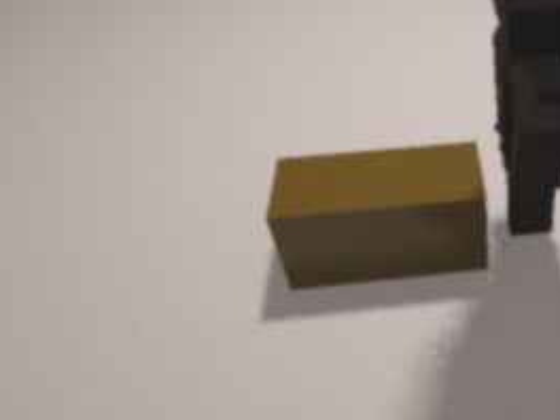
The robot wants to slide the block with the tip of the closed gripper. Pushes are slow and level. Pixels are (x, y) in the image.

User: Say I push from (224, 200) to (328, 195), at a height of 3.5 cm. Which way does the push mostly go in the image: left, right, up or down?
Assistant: right

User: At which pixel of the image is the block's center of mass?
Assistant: (385, 214)

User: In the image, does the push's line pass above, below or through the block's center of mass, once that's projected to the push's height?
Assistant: Through it

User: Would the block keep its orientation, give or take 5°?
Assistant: Yes.
